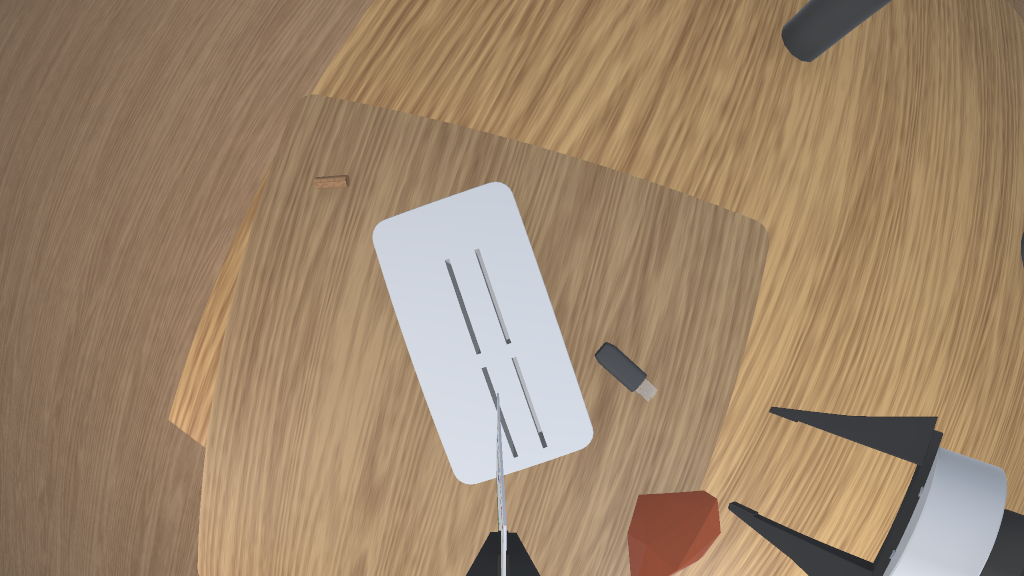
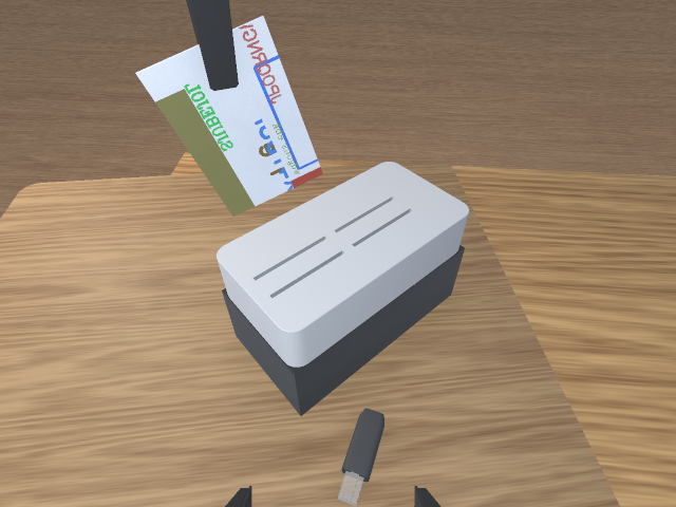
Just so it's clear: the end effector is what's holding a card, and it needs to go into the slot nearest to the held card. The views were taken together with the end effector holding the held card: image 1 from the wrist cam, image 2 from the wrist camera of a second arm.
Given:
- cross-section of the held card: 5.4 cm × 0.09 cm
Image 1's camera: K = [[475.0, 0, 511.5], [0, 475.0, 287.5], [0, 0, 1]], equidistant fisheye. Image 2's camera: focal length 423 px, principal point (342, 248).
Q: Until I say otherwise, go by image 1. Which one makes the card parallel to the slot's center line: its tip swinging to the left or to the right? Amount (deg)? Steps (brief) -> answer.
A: Tip at (497, 444)
50 mm back along its center line: (500, 514)
If it were straight, that would be at (495, 483)
The difference has a component of 4.7 px to the right
At about 2.72 px/mm, that's 4.7 / 2.72 = 1.7 mm
Its rear end leans asin(1.7 / 50) = 2° that way, so its tip points to the left
=> right, 2°
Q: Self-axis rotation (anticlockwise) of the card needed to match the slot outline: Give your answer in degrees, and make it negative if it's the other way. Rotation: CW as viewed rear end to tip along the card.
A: 19
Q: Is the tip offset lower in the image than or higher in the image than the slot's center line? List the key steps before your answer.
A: Tip at (497, 444), slot at (500, 413)
Gap along the axis ≈ 49.7 mm
Pushed straight in, it lands at (498, 418)
Its miss has a component of 5.2 px toward the bottom of the picture
Scale that way ≈ 1.7 px/mm
Offset = 5.2 / 1.7 = 3.1 mm
=> lower
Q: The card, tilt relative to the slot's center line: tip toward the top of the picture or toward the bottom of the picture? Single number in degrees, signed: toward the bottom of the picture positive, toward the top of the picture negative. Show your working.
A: Tip at (497, 444)
50 mm back along its center line: (500, 514)
If it were straight, that would be at (495, 483)
The difference has a component of 32.6 px toward the bottom of the picture
At about 2.41 px/mm, that's 32.6 / 2.41 = 13.5 mm
Its rear end leans asin(13.5 / 50) = 16° that way, so its tip points toward the top of the picture
=> -16
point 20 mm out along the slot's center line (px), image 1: (499, 422)
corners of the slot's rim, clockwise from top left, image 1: (481, 368), (486, 366), (518, 456), (513, 458)
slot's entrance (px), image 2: (291, 257)
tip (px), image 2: (278, 195)
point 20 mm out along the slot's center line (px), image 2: (288, 234)
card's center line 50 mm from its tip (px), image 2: (239, 120)
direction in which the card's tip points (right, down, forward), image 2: [0.24, 0.58, 0.78]
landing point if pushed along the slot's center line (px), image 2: (286, 257)
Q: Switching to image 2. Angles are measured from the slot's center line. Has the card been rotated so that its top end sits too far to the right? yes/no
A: no
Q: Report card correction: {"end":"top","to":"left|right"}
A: {"end":"top","to":"right"}
